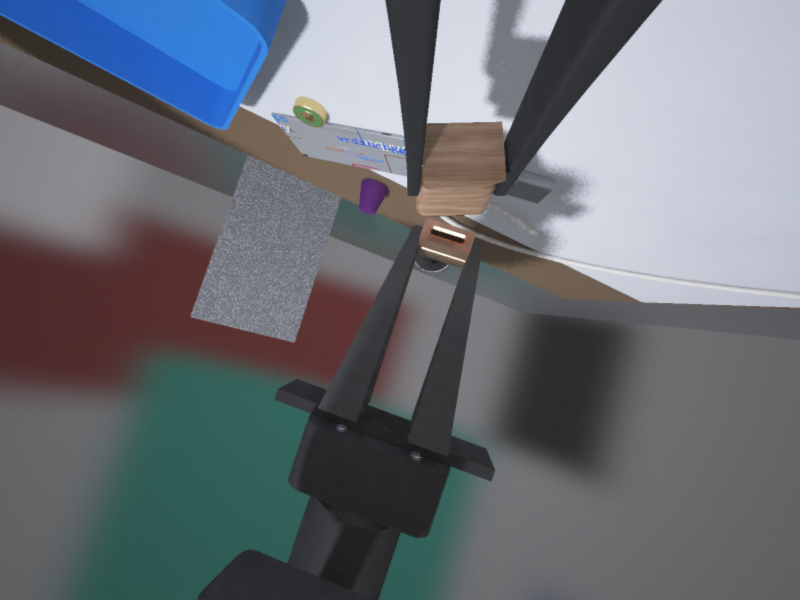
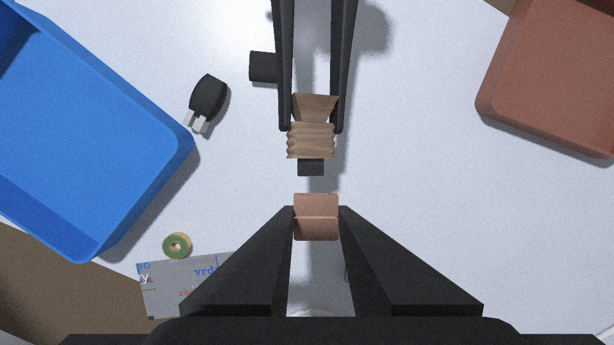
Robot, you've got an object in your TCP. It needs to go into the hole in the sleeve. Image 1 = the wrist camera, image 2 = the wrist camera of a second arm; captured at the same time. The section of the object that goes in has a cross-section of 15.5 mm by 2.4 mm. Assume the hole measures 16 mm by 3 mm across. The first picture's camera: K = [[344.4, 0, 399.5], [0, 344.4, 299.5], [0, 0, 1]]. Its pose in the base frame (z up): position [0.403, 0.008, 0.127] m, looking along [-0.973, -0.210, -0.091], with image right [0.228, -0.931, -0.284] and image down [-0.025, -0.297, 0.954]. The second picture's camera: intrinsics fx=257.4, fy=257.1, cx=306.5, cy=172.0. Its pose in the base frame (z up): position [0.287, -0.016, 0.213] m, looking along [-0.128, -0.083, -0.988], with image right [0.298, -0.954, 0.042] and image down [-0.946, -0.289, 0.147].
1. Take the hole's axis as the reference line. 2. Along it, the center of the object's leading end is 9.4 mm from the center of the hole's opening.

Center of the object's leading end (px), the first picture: (448, 213)
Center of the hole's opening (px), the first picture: (447, 235)
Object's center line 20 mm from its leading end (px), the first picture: (454, 189)
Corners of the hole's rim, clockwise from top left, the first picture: (431, 227), (465, 237), (463, 243), (429, 233)
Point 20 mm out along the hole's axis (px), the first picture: (453, 215)
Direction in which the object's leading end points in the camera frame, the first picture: [0.03, 0.20, 0.98]
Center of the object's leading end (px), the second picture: (310, 175)
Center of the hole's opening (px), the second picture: (315, 194)
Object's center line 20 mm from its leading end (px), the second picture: (310, 139)
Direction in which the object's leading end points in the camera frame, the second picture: [0.00, 1.00, 0.06]
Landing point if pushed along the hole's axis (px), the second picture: (310, 192)
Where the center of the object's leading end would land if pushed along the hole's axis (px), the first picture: (445, 222)

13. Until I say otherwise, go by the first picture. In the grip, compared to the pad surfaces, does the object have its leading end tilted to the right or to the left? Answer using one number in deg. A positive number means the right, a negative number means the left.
2

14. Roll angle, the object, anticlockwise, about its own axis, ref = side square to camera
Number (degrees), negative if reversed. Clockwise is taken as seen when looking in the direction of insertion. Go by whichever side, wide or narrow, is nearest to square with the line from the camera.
14

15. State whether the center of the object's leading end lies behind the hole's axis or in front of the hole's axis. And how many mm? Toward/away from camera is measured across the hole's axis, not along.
6 mm behind

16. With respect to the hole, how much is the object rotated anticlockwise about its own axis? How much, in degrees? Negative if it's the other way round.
19
